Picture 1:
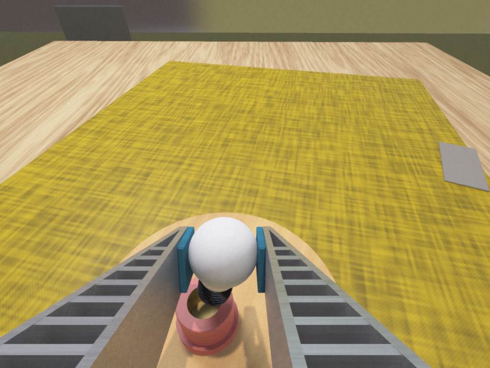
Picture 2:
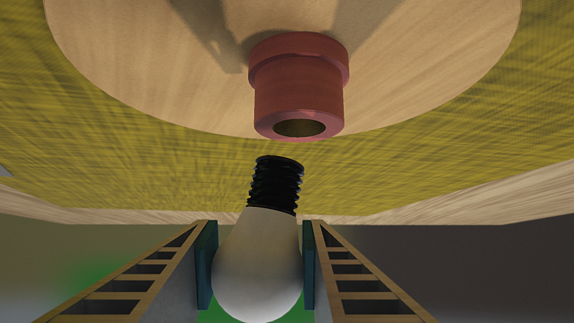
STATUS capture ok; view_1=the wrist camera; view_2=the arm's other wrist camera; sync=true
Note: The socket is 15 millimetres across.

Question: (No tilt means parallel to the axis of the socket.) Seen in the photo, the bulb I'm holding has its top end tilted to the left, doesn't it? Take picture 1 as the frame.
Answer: No
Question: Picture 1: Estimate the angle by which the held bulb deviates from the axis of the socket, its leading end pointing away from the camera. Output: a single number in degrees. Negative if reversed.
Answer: 5
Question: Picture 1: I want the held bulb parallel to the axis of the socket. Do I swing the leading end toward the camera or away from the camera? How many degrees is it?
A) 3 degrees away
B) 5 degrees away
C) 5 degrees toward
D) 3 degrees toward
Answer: C
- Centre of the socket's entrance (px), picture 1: [204, 301]
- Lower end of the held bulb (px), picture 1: [214, 289]
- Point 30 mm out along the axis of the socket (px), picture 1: [195, 262]
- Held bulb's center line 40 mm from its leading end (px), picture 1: [228, 232]
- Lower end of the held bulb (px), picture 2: [280, 163]
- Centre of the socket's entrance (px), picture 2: [299, 128]
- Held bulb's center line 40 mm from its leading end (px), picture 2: [248, 319]
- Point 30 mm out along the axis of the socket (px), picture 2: [300, 237]
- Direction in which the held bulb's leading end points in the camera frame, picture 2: [0.19, -0.94, 0.30]
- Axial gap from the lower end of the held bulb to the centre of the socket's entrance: 10.1 mm
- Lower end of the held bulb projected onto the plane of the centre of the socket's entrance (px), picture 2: [280, 128]
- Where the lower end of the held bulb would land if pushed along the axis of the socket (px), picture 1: [215, 301]
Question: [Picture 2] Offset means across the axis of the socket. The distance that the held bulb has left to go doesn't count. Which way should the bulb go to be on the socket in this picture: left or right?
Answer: right
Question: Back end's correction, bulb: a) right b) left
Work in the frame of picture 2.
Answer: a
